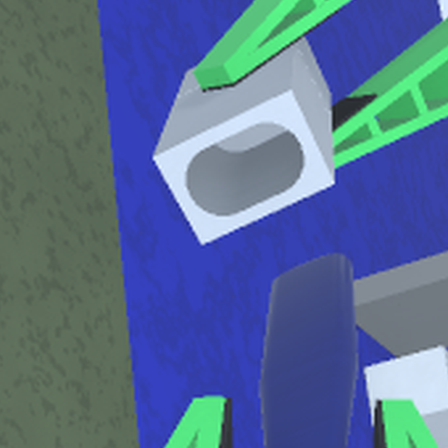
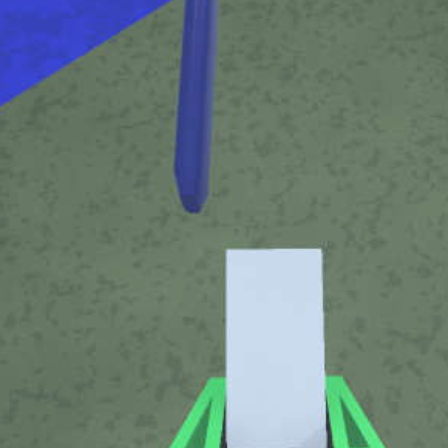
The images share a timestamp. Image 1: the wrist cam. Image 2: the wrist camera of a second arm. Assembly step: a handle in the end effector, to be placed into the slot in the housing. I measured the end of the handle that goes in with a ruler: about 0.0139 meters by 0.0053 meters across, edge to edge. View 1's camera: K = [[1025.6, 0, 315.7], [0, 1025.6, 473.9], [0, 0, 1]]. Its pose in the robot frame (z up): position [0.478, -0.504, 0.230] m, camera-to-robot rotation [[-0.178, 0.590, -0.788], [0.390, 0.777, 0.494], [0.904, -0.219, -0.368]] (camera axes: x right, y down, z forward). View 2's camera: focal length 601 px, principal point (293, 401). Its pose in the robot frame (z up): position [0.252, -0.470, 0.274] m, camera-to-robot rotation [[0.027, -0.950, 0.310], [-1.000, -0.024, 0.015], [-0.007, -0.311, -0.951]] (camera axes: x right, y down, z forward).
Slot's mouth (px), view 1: (244, 170)
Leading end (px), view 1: (311, 270)
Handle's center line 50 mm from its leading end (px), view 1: (307, 414)
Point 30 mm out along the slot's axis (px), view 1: (233, 239)
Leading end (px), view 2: (190, 203)
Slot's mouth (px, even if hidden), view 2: (274, 274)
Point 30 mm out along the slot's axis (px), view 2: (272, 135)
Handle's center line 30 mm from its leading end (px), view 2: (198, 62)
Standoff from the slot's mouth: 12.6 mm
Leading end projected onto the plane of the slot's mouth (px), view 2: (189, 265)
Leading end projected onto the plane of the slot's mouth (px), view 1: (312, 240)

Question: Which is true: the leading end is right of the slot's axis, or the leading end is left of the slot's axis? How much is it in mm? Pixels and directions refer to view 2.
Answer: Left, 16.5 mm

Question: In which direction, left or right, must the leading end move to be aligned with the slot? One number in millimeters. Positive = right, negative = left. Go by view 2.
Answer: 16.5

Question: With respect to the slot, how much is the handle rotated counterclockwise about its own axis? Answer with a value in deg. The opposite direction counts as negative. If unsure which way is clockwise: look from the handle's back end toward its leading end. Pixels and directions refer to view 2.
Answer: -2

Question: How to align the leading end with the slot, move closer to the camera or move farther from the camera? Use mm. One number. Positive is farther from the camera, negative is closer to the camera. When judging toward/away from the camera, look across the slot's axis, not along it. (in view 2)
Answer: 3.8

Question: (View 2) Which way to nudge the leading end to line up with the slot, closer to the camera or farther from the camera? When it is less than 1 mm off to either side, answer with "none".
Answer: Farther

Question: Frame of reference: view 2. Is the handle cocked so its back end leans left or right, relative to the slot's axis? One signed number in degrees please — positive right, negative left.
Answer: 3

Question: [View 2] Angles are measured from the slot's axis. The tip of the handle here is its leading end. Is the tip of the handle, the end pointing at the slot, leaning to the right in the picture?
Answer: No
